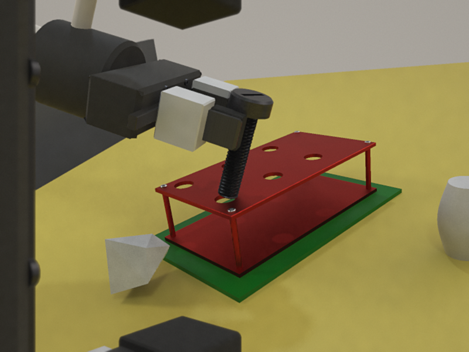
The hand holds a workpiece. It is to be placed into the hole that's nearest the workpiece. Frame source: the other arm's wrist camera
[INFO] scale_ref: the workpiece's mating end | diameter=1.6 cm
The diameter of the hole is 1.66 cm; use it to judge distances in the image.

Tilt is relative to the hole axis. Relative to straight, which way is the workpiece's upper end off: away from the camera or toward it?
Its upper end is off toward the camera.
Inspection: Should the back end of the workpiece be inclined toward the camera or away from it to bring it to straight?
The back end should be inclined 6° away from the camera.
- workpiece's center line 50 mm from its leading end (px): x=243, y=132
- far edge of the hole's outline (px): x=224, y=194
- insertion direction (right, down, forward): [0.12, 0.93, 0.34]
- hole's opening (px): x=225, y=198
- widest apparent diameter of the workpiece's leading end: 19 px
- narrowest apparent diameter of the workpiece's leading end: 9 px
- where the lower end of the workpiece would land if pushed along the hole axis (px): x=228, y=197
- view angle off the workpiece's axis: 64 degrees
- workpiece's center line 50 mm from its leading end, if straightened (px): x=218, y=130
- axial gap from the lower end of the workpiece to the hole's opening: 2.7 mm
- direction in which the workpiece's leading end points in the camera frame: [-0.23, 0.89, 0.40]
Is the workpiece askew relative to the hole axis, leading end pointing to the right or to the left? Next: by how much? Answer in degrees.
left, 20 degrees
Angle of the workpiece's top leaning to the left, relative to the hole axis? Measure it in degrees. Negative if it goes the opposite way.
-20
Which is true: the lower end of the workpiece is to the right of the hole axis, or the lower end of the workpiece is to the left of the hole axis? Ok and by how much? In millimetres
right, 2.2 mm
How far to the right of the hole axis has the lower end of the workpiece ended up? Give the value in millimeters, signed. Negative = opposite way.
+2.2
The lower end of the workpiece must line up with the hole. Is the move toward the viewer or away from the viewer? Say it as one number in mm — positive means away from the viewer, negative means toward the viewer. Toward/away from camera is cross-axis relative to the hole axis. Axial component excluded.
-0.8
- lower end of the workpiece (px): x=227, y=194
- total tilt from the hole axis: 21 degrees
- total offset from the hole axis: 2.3 mm
